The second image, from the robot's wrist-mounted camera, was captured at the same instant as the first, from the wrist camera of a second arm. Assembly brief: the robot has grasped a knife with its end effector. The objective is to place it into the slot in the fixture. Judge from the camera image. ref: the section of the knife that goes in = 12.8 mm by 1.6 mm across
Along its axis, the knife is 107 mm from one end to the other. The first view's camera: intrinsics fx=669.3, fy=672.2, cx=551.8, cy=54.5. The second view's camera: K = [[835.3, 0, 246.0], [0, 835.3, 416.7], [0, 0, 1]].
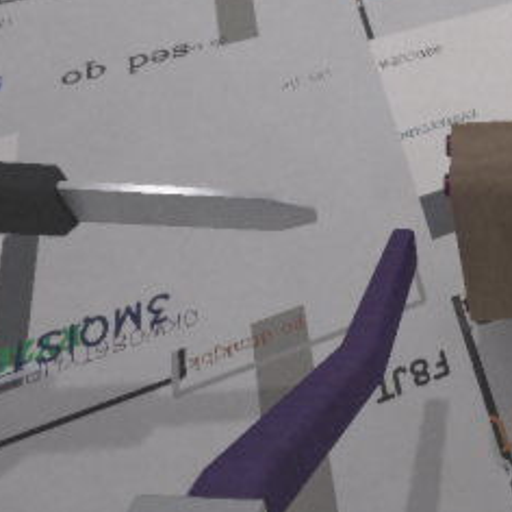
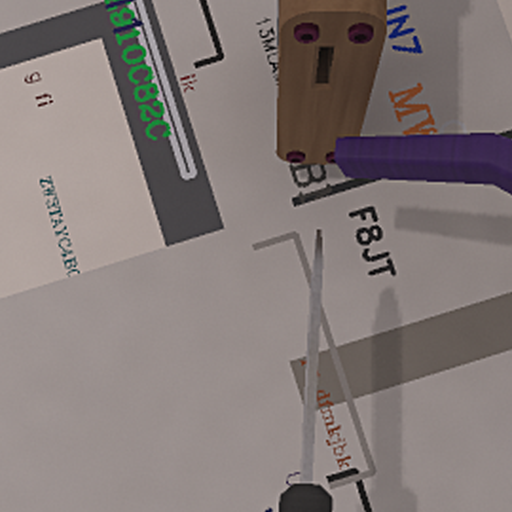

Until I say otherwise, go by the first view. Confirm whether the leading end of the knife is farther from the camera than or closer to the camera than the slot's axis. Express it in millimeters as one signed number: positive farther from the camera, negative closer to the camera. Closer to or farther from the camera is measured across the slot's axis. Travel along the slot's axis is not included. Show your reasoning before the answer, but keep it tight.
The first view: tip at (316, 214), slot at (458, 198)
The second view: tip at (318, 234), slot at (324, 69)
Let g be the gap along the axis, d the offset away from the first view's camera, and s the offset downward in the first view
s ≈ 1.7 mm
In the first view it looks 29.2 mm out along the axis: 1.0 g - 0.08 d = 29.2
In the second view it looks -0.7 mm across the axis (right is positive): -0.57 d + 0.82 s = -0.7
Solving: g = 29.5 mm, d = 3.7 mm
So: 3.7

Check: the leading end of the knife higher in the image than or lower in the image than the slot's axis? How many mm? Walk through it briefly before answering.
Tip at (316, 214), slot at (458, 198)
Gap along the axis ≈ 29.6 mm
Pushed straight in, it lands at (459, 206)
Its miss has a component of 8.5 px down in the image
Scale that way ≈ 4.95 px/mm
Offset = 8.5 / 4.95 = 1.7 mm
So: 1.7 mm lower

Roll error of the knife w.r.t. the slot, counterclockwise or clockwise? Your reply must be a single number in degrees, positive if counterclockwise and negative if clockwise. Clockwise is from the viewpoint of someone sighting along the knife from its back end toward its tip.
0

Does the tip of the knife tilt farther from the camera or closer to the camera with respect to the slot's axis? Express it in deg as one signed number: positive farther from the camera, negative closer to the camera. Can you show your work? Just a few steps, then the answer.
Tip at (316, 214)
50 mm back along its center line: (53, 201)
If it were straight, that would be at (63, 227)
The difference has a component of 15.0 px closer to the camera
At about 3.32 px/mm, that's 15.0 / 3.32 = 4.5 mm
Its back end leans asin(4.5 / 50) = 5° that way, so its tip points farther from the camera
So: 5

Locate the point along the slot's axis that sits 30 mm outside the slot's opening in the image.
(309, 206)

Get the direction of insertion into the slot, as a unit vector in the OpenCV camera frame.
[1.00, -0.04, 0.07]

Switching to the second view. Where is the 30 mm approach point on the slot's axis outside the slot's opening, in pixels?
(322, 229)

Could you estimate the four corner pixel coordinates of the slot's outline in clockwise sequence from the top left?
(319, 49), (334, 49), (328, 87), (315, 87)

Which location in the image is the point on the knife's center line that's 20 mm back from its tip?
(313, 338)

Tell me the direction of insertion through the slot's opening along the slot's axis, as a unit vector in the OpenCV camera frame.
[0.02, -1.00, 0.09]

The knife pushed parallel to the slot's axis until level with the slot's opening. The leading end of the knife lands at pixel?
(320, 80)

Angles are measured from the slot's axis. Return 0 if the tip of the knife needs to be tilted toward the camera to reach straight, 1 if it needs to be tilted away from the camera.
0

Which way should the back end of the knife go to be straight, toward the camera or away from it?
Away from the camera, by 8°.
